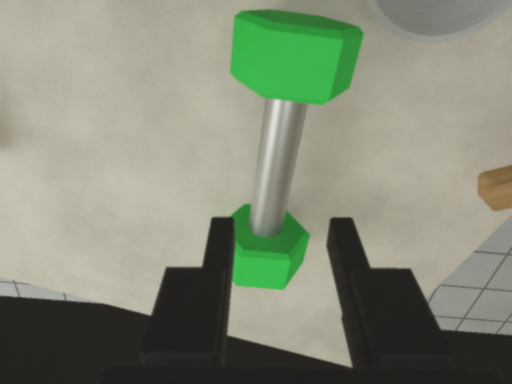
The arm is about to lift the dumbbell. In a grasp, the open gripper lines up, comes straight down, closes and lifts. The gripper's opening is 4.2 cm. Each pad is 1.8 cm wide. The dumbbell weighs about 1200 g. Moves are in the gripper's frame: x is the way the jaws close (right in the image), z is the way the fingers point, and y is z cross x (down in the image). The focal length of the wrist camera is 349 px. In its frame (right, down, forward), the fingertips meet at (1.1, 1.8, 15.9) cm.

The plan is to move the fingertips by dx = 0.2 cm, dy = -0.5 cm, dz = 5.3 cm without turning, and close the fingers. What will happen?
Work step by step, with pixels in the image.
Open fingertips: (244, 165) and (317, 165)
Their height above the table: 4.6 cm
Way in: clear.
Between the pads: nothing. They close 0.5 cm short of it.
Answer: The fingers miss it, and close on air.

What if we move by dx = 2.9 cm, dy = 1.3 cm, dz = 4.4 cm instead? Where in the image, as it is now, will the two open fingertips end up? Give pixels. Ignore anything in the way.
(290, 199) and (363, 199)

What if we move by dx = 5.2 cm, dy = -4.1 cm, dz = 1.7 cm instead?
(354, 131) and (452, 131)
